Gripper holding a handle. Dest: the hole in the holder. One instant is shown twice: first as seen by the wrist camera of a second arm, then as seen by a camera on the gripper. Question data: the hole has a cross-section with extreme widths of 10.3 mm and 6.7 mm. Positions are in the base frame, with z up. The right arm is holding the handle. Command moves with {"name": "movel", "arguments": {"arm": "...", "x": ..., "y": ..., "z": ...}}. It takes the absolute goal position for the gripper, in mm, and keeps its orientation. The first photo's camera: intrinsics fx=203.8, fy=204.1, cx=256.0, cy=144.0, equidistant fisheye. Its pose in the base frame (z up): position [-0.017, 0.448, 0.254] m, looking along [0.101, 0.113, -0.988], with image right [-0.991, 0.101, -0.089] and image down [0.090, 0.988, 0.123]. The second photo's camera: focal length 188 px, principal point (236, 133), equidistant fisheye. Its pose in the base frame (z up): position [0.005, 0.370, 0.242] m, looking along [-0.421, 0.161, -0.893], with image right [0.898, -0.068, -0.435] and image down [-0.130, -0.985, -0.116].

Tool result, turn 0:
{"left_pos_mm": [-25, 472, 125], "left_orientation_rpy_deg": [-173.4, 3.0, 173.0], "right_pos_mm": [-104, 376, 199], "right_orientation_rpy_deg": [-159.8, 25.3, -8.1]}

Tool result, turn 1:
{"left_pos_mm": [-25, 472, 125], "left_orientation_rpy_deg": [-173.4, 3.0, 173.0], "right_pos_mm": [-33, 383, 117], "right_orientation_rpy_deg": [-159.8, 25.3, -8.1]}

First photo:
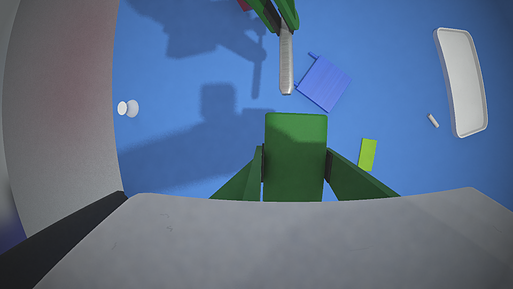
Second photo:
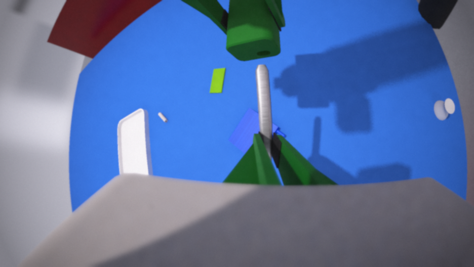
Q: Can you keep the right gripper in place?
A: {"name": "movel", "arguments": {"arm": "right", "x": -33, "y": 383, "z": 117}}
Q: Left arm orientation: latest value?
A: [-173.4, 3.0, 173.0]
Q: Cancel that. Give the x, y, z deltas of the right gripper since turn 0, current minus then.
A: [71, 7, -82]
